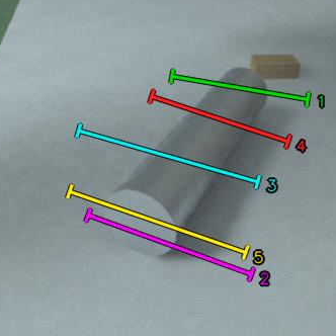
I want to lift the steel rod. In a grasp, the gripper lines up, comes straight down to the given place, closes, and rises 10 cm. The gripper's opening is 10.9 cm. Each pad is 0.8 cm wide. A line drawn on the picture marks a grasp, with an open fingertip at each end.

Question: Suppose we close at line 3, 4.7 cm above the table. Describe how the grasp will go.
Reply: The fingers miss it, and close on air.
